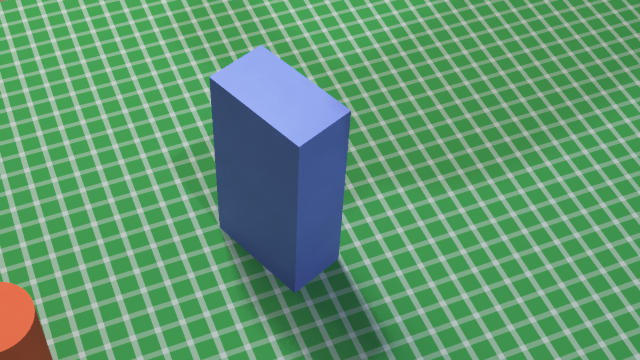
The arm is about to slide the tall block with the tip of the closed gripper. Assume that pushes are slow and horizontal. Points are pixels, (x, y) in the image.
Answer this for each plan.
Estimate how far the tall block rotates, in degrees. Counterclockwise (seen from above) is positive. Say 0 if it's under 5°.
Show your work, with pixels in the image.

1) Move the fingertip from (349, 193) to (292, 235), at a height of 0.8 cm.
Center of mass: (278, 174)
Looking along the push, its line passes 0.6 cm left of the center of mass.
Pushing on the left turns it clockwise.
Answer: -16
